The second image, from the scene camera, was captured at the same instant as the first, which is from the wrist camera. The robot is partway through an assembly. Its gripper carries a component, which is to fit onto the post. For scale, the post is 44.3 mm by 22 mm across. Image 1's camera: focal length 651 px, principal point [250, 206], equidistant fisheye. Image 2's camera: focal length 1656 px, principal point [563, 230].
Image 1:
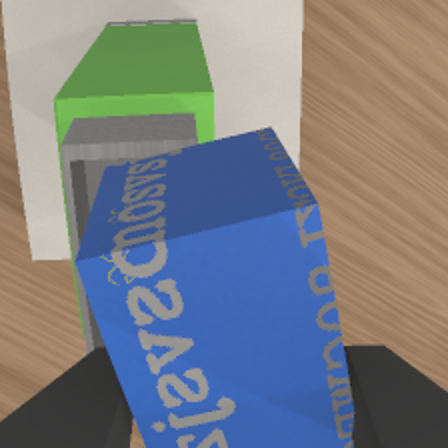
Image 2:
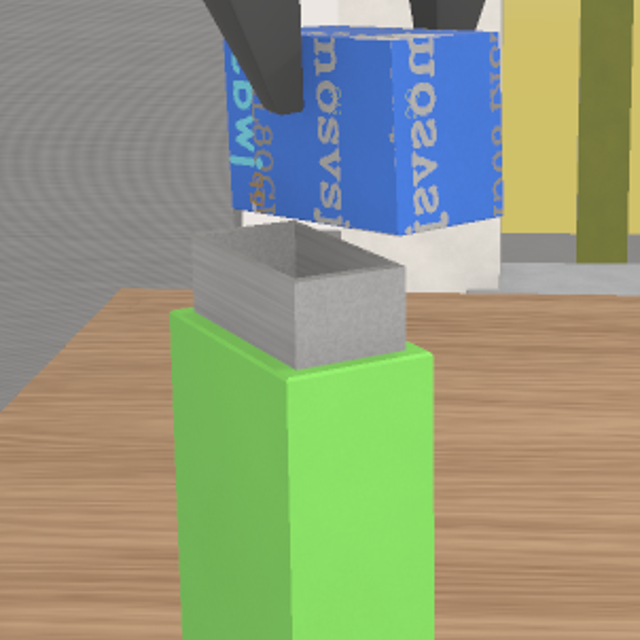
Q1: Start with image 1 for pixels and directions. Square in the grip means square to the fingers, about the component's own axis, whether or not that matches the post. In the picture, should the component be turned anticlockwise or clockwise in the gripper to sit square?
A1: clockwise
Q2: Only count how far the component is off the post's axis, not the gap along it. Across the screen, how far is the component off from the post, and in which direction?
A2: 14.3 mm to the right
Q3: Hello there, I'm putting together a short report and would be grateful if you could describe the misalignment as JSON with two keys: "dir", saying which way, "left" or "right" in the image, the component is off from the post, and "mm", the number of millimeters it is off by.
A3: {"dir": "right", "mm": 14.3}
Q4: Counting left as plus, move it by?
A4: 14.3 mm
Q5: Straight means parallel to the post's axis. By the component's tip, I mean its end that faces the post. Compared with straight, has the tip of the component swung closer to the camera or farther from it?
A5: farther
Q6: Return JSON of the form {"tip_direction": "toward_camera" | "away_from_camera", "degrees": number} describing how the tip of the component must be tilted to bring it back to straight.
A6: {"tip_direction": "toward_camera", "degrees": 3.3}
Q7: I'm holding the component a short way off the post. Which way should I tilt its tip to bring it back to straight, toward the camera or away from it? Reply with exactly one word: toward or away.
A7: toward
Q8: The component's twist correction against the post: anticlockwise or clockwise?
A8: The twist correction is clockwise.
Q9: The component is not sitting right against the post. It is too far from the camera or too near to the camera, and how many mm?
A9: Too far from the camera, by 0.9 mm.
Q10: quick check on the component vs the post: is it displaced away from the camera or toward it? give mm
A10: away from the camera, 0.9 mm
